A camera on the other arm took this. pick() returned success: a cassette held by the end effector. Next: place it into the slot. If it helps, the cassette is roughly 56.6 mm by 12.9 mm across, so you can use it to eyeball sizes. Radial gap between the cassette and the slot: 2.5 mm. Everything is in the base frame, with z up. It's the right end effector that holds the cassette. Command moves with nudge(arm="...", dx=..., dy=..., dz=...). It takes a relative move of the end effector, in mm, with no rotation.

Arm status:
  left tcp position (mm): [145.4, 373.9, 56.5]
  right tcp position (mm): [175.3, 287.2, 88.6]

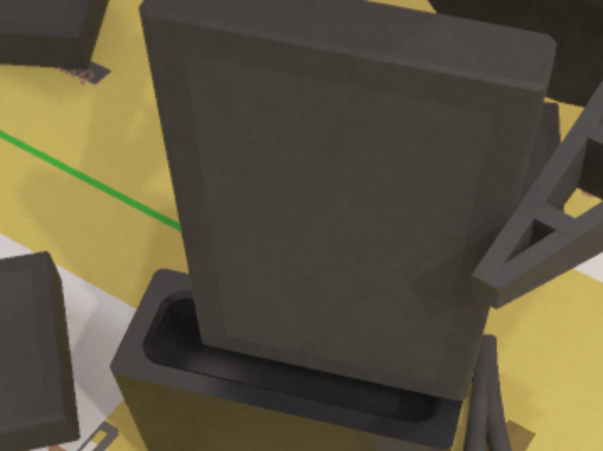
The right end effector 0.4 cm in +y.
nudge(arm="right", dx=0.0, dy=4.0, dz=0.0)
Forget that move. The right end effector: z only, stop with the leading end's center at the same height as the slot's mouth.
nudge(arm="right", dx=0.0, dy=0.0, dz=-0.7)
